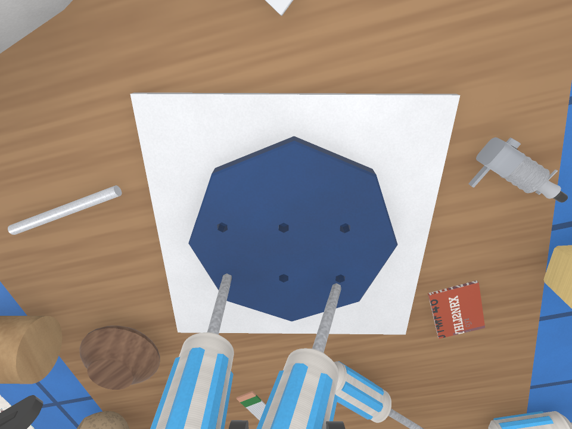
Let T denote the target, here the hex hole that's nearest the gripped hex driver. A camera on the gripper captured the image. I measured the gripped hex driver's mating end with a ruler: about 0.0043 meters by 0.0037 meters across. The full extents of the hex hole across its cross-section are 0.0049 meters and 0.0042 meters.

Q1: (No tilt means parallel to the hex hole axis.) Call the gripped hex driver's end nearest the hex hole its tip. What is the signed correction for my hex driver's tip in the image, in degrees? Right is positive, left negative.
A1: -17°
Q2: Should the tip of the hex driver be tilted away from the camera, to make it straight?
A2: No
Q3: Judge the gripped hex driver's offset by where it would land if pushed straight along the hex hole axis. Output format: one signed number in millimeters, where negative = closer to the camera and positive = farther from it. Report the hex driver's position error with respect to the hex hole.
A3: 2.1
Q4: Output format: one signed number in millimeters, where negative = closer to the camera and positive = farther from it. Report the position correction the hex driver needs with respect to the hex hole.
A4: -2.1
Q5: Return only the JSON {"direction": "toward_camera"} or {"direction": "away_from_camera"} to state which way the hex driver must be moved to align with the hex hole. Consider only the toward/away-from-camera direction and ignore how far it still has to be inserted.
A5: {"direction": "toward_camera"}
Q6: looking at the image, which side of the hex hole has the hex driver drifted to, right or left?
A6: left
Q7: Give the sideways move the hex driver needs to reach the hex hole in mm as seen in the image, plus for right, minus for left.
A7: +2.2 mm
